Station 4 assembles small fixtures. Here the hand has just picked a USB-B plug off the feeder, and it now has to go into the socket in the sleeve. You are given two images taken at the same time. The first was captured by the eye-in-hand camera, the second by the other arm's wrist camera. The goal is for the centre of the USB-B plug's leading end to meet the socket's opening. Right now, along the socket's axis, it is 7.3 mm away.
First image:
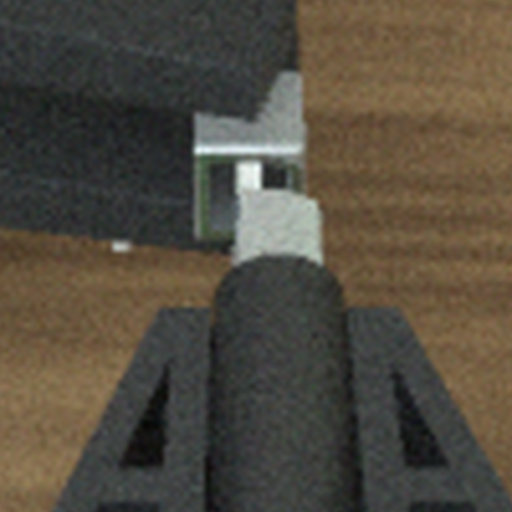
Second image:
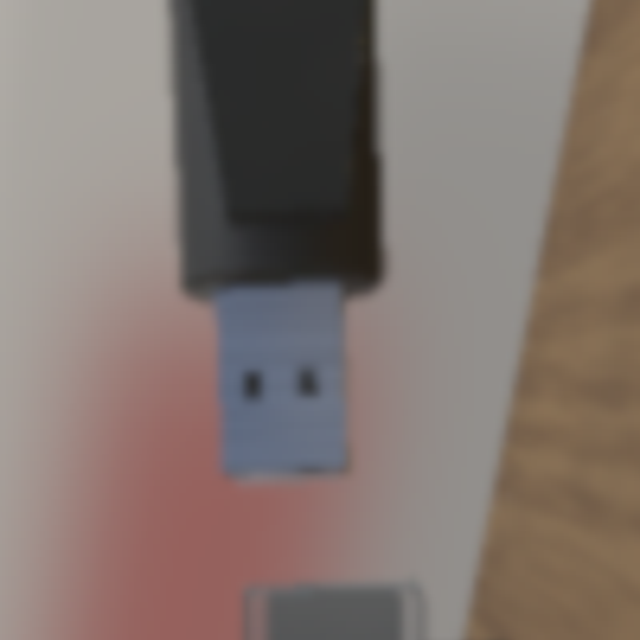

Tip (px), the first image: (275, 222)
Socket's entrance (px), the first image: (248, 195)
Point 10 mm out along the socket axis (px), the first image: (249, 263)
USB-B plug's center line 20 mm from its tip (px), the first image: (279, 372)
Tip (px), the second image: (289, 477)
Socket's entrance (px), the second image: (332, 587)
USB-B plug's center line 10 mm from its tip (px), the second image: (284, 323)
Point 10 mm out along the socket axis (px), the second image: (328, 431)
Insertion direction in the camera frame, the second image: [0.03, 1.00, 0.06]
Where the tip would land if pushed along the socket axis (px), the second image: (292, 589)
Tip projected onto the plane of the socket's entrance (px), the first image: (274, 174)
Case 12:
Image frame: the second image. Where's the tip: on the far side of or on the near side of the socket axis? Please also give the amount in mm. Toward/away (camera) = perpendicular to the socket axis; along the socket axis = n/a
2 mm to the far side
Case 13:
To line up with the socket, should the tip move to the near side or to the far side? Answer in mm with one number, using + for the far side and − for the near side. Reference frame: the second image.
-2
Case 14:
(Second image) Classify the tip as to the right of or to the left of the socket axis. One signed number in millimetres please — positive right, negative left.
-3
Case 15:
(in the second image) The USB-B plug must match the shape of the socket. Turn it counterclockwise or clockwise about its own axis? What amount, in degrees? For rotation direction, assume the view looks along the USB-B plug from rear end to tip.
5° counterclockwise
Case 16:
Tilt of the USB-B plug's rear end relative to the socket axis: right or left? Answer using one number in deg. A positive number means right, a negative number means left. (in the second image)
-1
